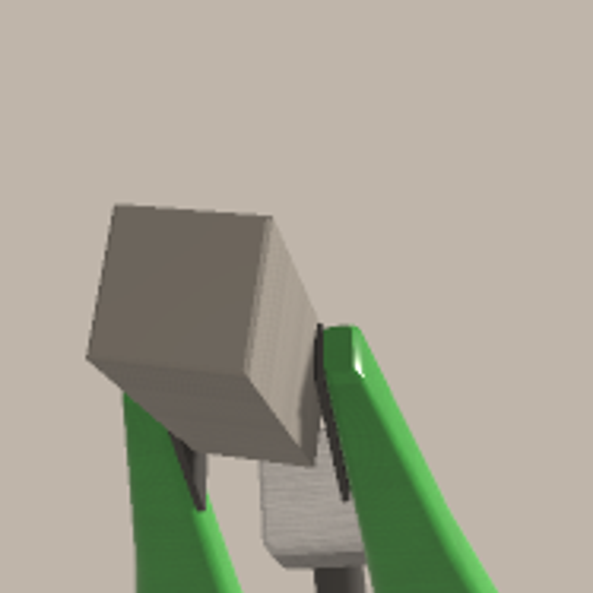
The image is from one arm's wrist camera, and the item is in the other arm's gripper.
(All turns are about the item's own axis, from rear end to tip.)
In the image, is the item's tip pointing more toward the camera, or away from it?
Toward
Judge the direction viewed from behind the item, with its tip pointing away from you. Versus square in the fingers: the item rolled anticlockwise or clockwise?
Anticlockwise
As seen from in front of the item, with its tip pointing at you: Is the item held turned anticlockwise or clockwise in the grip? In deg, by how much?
12° clockwise
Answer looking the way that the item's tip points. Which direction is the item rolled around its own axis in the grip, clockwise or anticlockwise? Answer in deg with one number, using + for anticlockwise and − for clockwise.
12
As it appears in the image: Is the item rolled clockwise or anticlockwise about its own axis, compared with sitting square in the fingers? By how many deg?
12° clockwise
